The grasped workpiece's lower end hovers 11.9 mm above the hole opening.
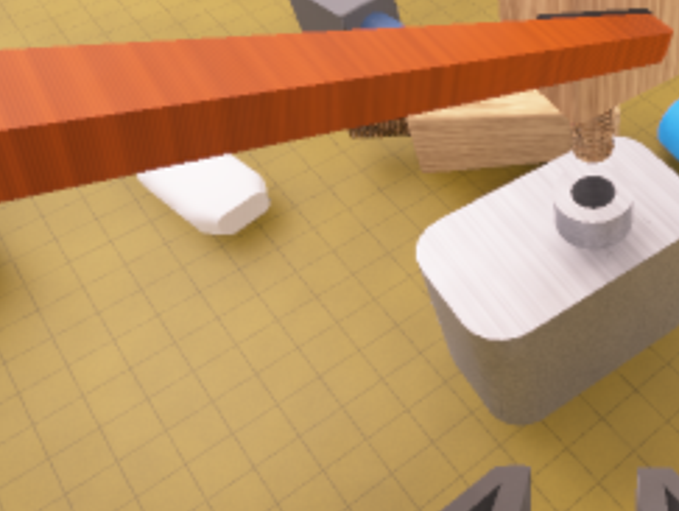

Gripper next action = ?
It's lined up and straight, so slide it straight in.
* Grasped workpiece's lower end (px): (592, 149)
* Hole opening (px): (593, 191)
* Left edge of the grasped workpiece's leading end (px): (571, 149)
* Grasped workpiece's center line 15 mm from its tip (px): (591, 83)
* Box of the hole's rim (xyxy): [570, 175, 615, 208]
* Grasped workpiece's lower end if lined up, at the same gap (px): (592, 147)
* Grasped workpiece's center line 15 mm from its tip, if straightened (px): (591, 83)
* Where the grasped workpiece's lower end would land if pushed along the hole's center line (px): (593, 193)
